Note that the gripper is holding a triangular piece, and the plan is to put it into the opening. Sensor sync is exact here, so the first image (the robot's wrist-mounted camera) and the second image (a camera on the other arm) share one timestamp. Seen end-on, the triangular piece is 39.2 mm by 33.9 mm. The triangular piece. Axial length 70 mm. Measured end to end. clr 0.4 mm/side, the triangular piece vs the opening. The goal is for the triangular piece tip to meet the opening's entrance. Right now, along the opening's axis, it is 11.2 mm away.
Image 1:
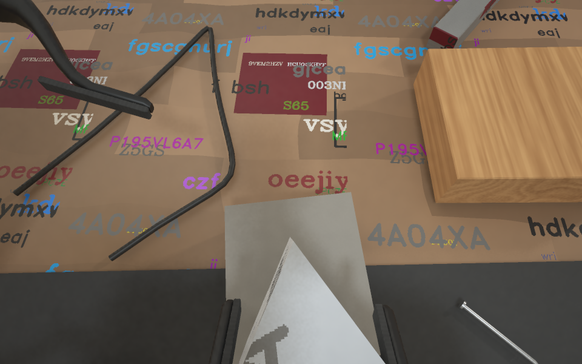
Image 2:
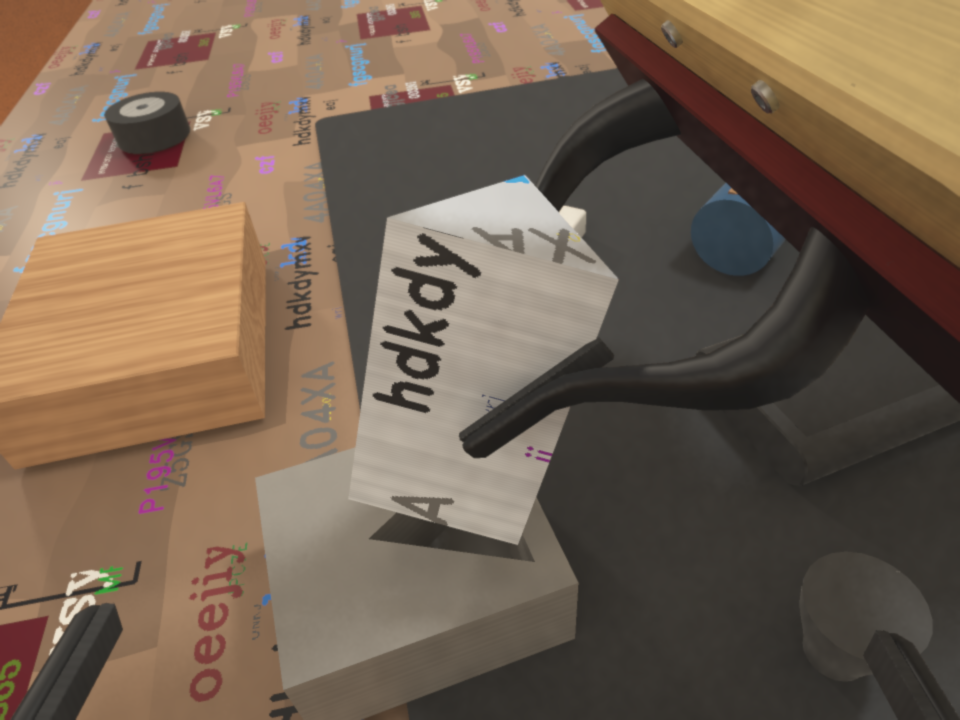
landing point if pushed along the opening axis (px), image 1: (298, 302)
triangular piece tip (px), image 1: (297, 298)
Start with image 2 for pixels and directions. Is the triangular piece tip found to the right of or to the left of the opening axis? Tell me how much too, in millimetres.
3.1 mm left
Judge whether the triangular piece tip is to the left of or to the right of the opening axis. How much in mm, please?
3.1 mm left
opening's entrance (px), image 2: (460, 508)
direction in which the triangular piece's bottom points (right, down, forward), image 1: [-0.03, 0.16, 0.99]
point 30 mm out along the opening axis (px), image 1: (297, 302)
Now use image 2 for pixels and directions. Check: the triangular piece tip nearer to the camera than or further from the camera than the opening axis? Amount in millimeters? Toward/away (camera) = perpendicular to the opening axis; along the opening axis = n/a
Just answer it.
0.5 mm nearer
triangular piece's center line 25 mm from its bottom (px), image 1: (300, 314)
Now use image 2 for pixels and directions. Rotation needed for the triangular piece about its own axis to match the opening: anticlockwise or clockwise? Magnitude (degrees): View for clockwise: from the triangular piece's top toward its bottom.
1 degree clockwise
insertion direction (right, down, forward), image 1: [0.02, 0.44, 0.90]
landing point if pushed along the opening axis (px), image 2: (447, 512)
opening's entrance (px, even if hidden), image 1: (298, 310)
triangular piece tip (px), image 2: (443, 485)
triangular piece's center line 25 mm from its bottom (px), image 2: (463, 407)
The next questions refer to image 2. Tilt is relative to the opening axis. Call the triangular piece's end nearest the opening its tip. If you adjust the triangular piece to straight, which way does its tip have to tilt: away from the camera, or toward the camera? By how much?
Away from the camera, 4 degrees
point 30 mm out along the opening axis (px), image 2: (447, 430)
